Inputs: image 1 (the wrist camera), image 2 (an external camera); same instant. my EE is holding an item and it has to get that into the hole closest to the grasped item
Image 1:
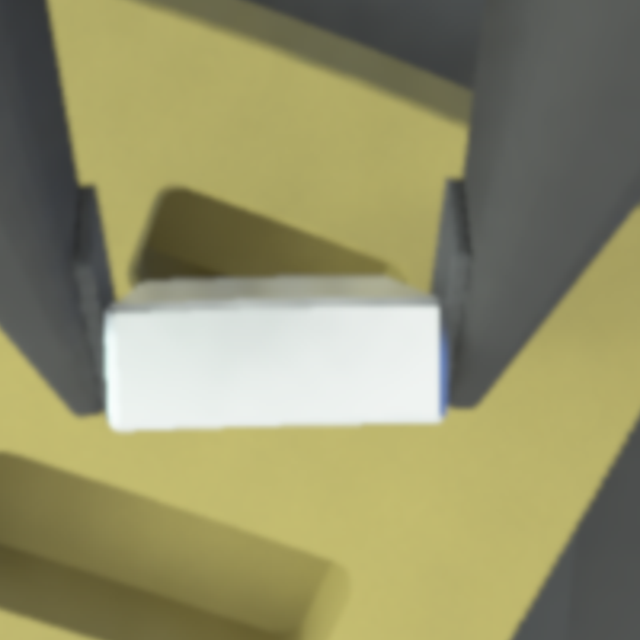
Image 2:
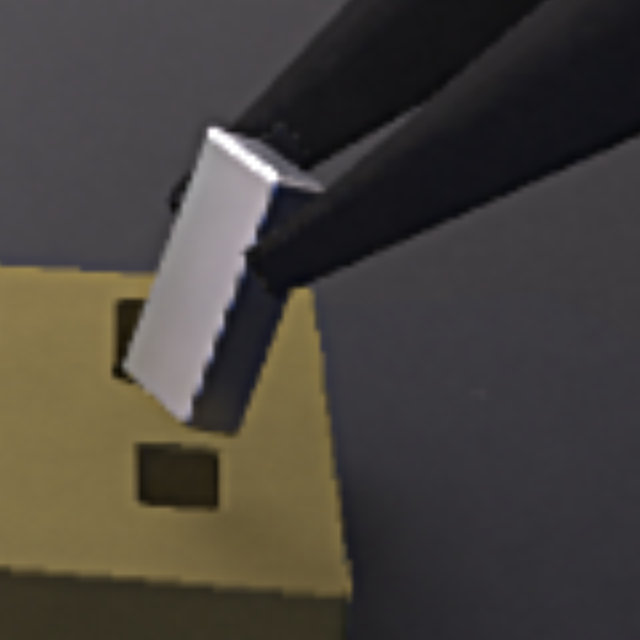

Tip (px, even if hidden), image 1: (266, 323)
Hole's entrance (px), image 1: (270, 278)
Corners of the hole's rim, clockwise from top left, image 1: (167, 182), (413, 275), (367, 372), (128, 285)
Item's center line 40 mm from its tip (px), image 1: (277, 361)
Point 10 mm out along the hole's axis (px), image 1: (270, 308)
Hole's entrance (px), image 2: (180, 475)
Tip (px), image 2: (177, 404)
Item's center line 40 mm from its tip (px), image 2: (265, 168)
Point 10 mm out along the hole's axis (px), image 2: (184, 415)
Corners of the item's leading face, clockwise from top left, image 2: (125, 372), (170, 383), (232, 438), (184, 427)
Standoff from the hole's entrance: 11.7 mm
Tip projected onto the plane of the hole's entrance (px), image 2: (172, 474)
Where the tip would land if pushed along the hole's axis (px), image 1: (266, 288)
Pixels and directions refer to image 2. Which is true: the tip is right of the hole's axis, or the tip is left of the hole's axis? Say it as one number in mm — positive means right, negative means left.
-1.2
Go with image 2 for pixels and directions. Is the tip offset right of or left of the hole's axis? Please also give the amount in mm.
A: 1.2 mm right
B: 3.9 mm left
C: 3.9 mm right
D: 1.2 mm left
D
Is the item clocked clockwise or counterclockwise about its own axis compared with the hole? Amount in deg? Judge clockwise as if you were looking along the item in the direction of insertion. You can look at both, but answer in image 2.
Counterclockwise, 23 degrees
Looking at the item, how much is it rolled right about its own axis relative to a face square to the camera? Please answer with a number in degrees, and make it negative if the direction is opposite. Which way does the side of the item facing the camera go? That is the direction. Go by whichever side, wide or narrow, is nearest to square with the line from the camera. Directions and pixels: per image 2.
29
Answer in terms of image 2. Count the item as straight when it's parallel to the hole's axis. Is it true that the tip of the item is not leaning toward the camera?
No
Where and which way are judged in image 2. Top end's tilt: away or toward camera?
away
